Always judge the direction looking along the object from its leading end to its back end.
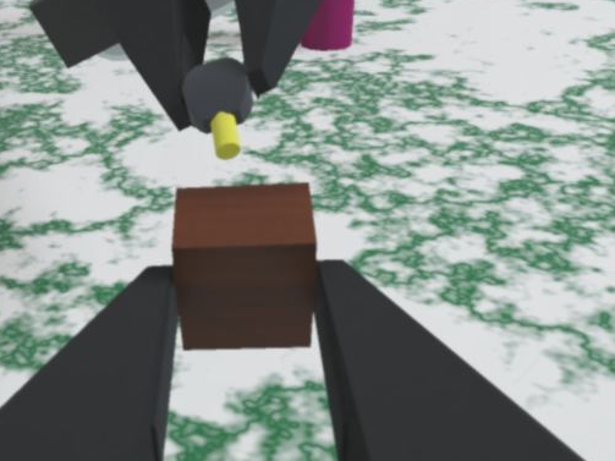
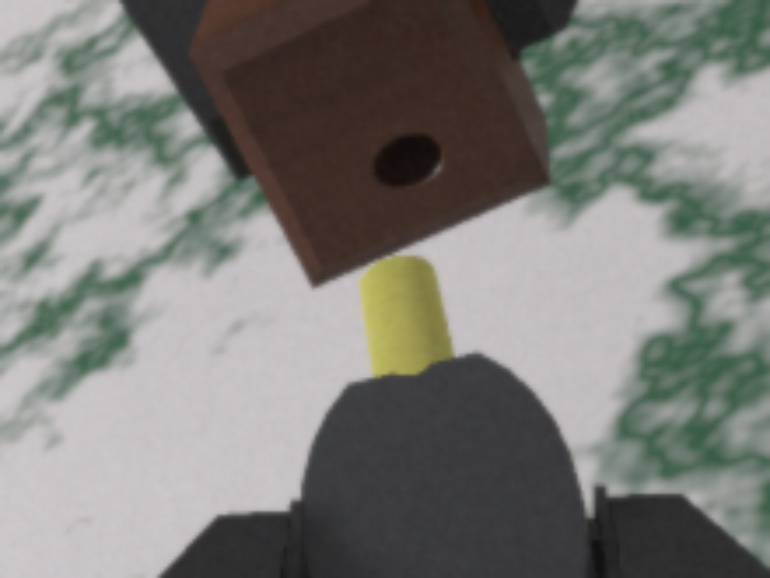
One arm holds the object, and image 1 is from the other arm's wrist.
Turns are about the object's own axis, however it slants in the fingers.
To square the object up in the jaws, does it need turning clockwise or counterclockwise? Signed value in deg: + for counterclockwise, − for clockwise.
10
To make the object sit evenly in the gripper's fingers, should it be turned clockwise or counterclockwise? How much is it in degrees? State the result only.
counterclockwise, 10°
